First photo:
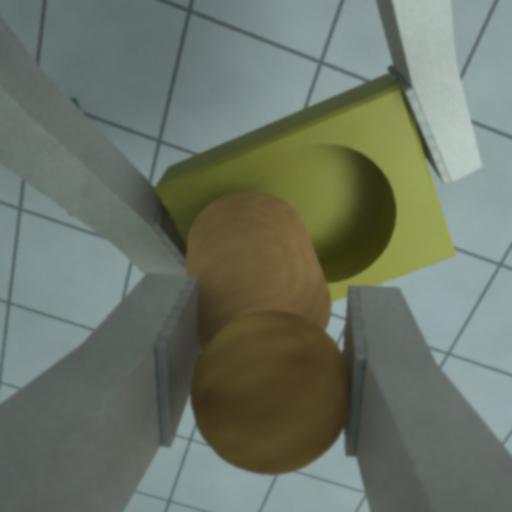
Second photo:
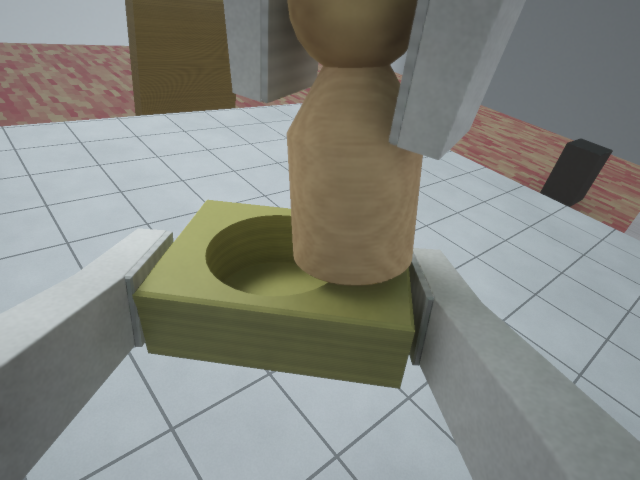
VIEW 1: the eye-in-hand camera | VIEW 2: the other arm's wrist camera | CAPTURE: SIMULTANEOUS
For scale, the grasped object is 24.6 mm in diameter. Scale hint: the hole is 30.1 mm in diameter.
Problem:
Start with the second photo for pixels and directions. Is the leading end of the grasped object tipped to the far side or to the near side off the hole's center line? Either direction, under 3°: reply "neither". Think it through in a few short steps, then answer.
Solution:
If it were straight, the grasped object would be seen about 55° from end-on
It's seen about 61° from end-on
Its tail end leans 61 - 55 = 6° to the far side, so its leading end points to the near side
So: near side

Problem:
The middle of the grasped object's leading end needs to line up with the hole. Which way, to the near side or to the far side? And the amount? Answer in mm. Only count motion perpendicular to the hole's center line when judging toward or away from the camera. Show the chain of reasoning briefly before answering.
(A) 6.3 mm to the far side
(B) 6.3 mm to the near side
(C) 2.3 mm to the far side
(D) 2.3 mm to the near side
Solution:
The second photo: leading end at (352,254), hole at (276,249)
The first photo: leading end at (248,247), hole at (323,217)
Let g be the gap along the axis, d the offset away from the second photo's camera, and s the offset to the right in the second photo
s ≈ 16.0 mm
In the second photo it looks -1.1 mm out along the axis: 0.82 g + 0.57 d - 0.06 s = -1.1
In the first photo it looks 2.9 mm out along the axis: 0.34 g + 0.9 d + 0.28 s = 2.9
Solving: g = 1.4 mm, d = -2.3 mm
So: C

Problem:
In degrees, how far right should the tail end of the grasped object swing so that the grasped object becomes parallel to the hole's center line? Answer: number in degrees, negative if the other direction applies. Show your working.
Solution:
Leading end at (352,254)
30 mm back along its center line: (355,104)
If it were straight, that would be at (369,108)
The difference has a component of 12.5 px left
At about 5.84 px/mm, that's 12.5 / 5.84 = 2.1 mm
Its tail end leans asin(2.1 / 30) = 4° that way, so its leading end points right
So: 4
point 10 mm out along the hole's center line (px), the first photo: (326,235)
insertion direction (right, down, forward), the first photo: [-0.06, -0.44, 0.89]
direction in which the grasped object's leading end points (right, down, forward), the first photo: [-0.17, -0.49, 0.86]
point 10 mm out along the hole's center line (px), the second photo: (276,209)
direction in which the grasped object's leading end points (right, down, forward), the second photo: [0.02, 0.88, 0.47]
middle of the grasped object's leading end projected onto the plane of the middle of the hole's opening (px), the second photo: (351,260)
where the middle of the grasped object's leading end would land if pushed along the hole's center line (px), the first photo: (249,244)

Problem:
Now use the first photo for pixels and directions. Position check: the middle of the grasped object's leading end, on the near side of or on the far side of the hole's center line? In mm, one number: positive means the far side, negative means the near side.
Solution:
5.4
